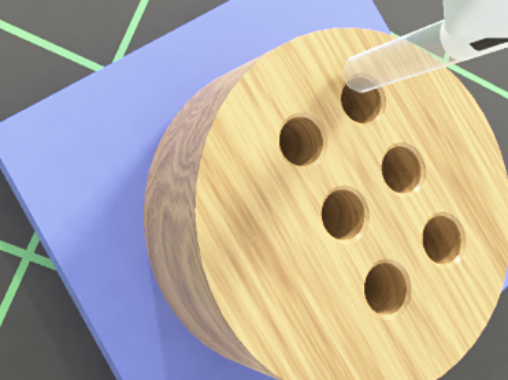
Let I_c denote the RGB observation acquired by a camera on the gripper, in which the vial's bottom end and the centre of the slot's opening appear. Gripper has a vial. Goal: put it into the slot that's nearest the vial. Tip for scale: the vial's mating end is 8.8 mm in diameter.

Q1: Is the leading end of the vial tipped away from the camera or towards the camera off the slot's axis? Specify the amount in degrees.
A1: Towards, 2 deg
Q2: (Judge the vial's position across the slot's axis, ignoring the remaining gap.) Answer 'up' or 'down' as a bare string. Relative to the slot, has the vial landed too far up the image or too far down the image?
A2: up
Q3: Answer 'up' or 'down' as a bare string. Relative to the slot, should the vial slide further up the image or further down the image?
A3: down
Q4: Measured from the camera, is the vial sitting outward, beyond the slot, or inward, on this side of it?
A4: Inward
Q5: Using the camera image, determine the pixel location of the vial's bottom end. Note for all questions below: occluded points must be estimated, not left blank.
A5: (357, 74)
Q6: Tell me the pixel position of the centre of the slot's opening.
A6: (363, 99)
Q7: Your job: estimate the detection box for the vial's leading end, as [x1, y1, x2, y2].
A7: [342, 58, 371, 91]
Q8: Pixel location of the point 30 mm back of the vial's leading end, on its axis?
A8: (432, 47)
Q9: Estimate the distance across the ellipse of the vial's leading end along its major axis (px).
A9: 34 px
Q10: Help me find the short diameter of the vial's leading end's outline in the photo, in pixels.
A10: 28 px
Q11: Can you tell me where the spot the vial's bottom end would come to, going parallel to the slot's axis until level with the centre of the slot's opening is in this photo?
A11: (350, 77)
